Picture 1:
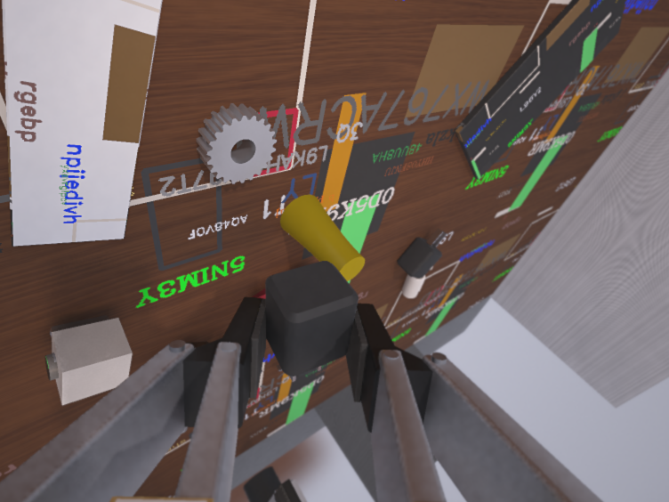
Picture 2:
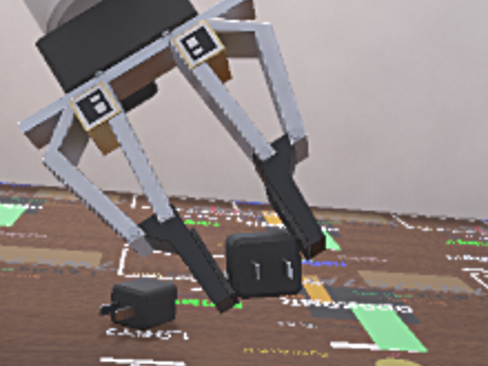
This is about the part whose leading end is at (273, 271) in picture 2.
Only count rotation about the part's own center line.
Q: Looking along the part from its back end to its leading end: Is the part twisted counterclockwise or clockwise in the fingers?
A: Counterclockwise

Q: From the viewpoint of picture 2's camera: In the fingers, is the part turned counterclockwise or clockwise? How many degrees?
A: 28° clockwise

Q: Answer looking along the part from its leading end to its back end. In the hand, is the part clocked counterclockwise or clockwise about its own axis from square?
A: Clockwise

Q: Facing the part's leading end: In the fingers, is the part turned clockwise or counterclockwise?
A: Clockwise
